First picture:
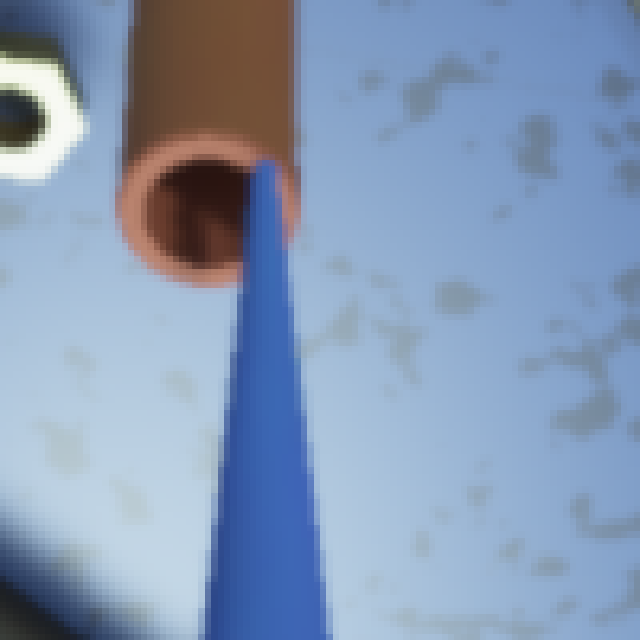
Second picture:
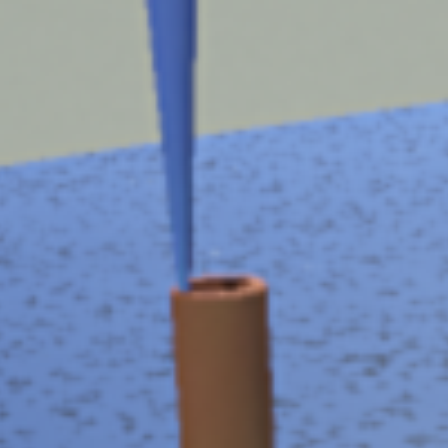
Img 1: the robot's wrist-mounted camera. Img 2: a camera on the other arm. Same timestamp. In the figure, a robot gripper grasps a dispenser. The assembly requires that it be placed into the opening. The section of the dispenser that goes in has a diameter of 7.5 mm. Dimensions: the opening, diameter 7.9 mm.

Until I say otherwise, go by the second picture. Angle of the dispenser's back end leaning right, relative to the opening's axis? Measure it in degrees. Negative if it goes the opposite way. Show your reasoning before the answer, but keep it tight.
Tip at (184, 290)
20 mm back along its center line: (176, 112)
If it were straight, that would be at (174, 114)
The difference has a component of 2.1 px right
At about 8.99 px/mm, that's 2.1 / 8.99 = 0.2 mm
Its back end leans asin(0.2 / 20) = 1° that way, so its tip points left
Answer: 1

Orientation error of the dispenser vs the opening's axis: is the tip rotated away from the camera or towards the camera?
towards

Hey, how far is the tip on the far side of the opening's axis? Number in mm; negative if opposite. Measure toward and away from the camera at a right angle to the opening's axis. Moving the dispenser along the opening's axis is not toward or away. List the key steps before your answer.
The second picture: tip at (184, 290), opening at (218, 284)
The first picture: tip at (264, 170), opening at (207, 213)
Let g be the gap along the axis, d the offset away from the second picture's camera, and s the offset to the right in the second picture
s ≈ -3.9 mm
In the second picture it looks -0.4 mm out along the axis: 0.98 g + 0.22 d = -0.4
In the first picture it looks -2.7 mm out along the axis: 0.53 g + 0.84 d + 0.14 s = -2.7
Solving: g = 0.2 mm, d = -2.7 mm
Answer: -2.7

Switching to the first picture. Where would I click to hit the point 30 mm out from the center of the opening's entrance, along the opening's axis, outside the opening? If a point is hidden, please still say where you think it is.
(198, 517)

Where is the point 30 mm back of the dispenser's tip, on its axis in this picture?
(265, 514)

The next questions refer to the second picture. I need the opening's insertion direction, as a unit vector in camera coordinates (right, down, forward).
[0.04, 0.97, 0.26]

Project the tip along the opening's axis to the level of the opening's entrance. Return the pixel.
(184, 292)

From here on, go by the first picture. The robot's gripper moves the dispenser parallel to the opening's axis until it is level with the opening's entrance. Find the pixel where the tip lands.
(264, 168)
